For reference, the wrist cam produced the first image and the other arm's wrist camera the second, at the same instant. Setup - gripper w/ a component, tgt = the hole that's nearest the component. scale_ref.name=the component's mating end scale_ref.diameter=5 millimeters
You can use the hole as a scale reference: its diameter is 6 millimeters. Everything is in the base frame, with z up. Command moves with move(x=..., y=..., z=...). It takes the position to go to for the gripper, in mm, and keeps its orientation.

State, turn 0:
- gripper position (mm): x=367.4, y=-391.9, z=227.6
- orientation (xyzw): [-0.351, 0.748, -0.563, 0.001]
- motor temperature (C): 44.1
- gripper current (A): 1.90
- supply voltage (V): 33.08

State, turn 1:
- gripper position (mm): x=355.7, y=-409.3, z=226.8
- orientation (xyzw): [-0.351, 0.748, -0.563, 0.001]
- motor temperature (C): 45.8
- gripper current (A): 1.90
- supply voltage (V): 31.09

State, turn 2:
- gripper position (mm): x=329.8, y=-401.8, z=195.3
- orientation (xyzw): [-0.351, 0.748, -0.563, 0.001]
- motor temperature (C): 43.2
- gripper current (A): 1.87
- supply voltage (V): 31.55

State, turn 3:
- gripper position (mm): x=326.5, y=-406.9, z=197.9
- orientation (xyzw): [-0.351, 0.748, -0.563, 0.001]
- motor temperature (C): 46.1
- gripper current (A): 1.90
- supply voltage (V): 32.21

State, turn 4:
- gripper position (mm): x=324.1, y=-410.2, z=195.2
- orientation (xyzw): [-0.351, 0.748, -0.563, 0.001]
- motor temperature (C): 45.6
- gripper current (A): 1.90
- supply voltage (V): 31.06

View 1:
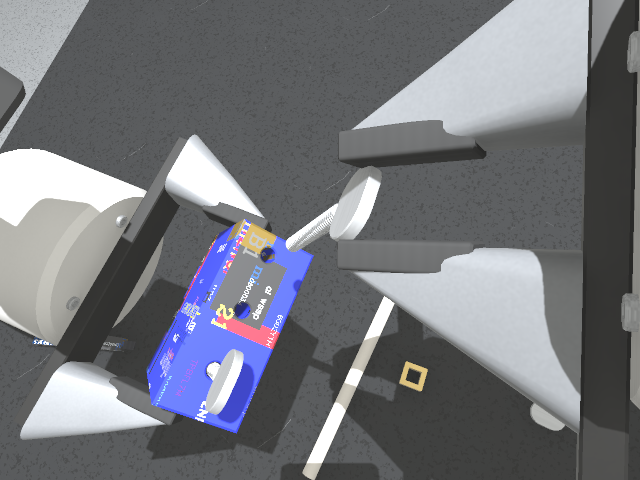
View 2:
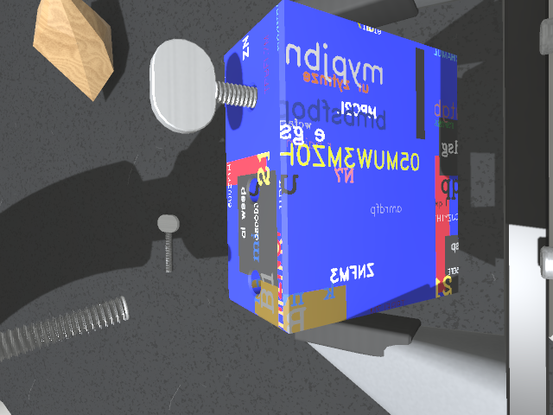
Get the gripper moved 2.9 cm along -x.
move(x=295.1, y=-410.2, z=195.2)
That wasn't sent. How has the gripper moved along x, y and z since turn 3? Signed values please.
x=-2.4, y=-3.3, z=-2.7
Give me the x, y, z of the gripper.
x=324.1, y=-410.2, z=195.2
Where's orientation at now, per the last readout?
[-0.351, 0.748, -0.563, 0.001]
